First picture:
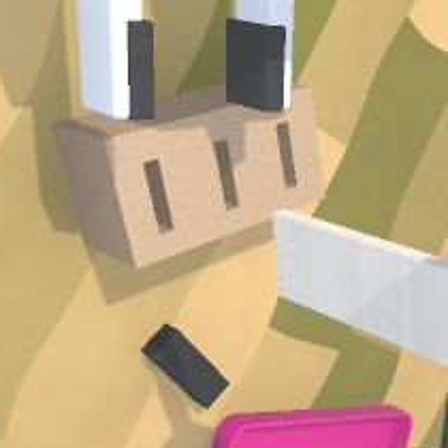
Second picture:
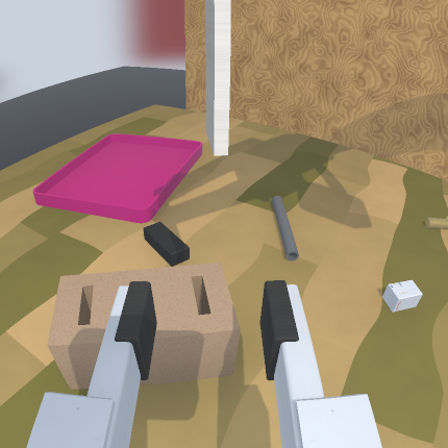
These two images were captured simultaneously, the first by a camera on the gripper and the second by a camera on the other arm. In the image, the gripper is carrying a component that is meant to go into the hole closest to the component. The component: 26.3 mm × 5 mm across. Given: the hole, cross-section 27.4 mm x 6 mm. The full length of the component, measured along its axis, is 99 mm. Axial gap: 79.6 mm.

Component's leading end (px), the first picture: (282, 252)
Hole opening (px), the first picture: (158, 197)
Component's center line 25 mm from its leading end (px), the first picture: (338, 273)
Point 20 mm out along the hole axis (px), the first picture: (188, 208)
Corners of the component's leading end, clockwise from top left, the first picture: (271, 212), (284, 208), (292, 290), (279, 295)
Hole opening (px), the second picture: (200, 294)
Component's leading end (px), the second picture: (216, 142)
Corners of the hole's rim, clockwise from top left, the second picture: (191, 276), (202, 275), (211, 313), (198, 315)
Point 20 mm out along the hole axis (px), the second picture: (201, 264)
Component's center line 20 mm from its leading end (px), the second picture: (216, 91)
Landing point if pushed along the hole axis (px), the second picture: (210, 292)
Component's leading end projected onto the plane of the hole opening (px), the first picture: (146, 202)
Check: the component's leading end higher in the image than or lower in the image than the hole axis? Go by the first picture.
Lower
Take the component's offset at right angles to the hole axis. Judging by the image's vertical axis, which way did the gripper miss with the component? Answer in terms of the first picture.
Down
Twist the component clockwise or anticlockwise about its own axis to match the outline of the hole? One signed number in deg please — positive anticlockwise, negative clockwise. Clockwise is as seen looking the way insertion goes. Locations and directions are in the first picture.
4
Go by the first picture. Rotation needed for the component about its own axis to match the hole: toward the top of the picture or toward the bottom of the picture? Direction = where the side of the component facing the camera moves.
Down
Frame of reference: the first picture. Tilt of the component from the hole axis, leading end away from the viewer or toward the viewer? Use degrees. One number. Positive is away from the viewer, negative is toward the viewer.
-1
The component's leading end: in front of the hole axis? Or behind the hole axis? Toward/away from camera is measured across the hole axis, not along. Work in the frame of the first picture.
In front
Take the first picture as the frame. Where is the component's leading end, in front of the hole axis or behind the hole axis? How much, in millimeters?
4.0 mm in front
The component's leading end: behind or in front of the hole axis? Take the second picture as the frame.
Behind
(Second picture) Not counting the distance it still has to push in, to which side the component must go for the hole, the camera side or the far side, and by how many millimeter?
To the camera side, 1.2 mm.
